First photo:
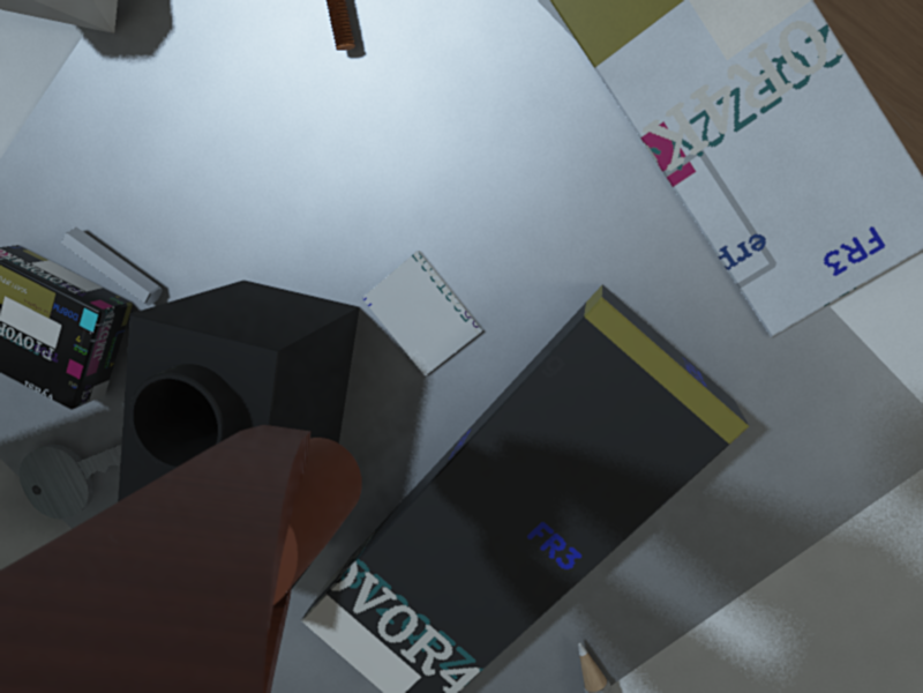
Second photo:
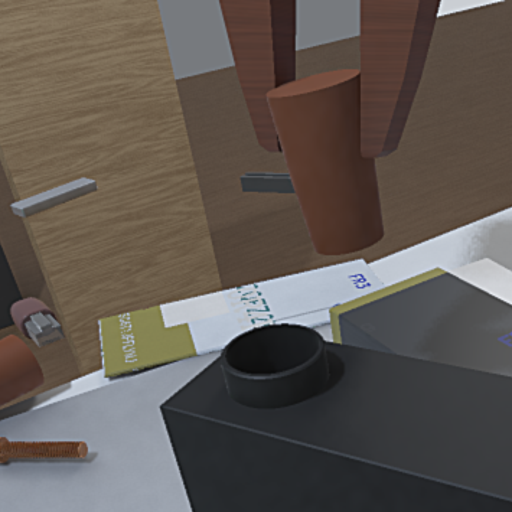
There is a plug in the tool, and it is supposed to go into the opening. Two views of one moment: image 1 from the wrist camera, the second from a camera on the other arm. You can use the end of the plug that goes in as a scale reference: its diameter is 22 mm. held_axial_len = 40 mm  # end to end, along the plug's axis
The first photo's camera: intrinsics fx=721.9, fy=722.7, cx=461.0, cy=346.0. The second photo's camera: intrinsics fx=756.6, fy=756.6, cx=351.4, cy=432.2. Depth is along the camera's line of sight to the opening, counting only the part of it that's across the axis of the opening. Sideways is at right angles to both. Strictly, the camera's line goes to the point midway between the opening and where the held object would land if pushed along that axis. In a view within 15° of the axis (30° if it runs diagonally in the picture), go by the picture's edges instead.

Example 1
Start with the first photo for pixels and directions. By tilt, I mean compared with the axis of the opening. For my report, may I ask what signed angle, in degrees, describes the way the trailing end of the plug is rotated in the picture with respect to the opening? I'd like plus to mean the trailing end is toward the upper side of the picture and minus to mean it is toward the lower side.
+5°

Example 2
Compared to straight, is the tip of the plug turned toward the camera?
No

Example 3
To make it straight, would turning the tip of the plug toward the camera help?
Yes

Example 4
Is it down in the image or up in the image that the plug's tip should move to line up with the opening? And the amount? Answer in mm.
up, 30.8 mm

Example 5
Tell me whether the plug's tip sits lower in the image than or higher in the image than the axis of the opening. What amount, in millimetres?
lower, 30.8 mm

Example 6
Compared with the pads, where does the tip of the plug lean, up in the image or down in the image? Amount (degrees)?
down, 7 degrees

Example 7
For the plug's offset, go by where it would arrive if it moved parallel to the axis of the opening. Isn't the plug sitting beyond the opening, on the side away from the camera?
No

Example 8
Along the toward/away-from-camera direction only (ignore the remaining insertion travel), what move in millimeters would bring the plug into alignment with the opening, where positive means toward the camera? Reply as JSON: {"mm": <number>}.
{"mm": -27.8}
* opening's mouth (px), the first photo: x=175, y=423
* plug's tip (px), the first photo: x=320, y=480
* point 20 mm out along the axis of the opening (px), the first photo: x=122, y=454
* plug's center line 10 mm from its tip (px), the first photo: x=302, y=494
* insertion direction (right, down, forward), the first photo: [0.19, -0.23, 0.95]
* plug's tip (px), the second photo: x=349, y=240
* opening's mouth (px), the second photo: x=272, y=348
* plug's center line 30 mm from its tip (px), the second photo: x=322, y=125
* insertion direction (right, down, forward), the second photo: [0.10, 0.79, 0.60]
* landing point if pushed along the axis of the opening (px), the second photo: x=352, y=274
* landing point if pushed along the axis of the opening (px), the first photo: x=336, y=463

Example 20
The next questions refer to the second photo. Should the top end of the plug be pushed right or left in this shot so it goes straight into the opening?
Right.

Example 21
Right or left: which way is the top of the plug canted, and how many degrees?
Left, 6 degrees
